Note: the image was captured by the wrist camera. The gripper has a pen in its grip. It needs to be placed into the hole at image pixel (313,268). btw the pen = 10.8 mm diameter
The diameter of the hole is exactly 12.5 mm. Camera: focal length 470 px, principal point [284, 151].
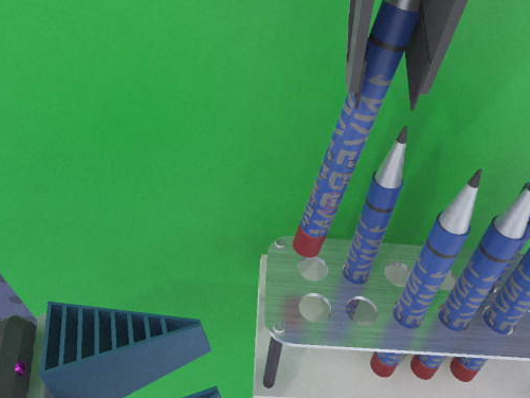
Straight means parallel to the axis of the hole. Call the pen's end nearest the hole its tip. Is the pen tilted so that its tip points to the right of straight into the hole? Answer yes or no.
no
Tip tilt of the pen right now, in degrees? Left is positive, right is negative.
+7°
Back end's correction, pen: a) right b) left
b
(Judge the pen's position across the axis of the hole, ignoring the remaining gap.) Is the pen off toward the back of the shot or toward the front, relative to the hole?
Toward the front
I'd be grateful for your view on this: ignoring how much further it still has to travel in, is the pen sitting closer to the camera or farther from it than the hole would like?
closer
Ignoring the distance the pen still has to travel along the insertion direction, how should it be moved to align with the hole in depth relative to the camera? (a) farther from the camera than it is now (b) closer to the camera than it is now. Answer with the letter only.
a
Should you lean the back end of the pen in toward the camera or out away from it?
toward
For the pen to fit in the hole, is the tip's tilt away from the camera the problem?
No
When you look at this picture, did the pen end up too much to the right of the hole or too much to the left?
left
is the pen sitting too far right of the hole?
no
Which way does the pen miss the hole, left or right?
left
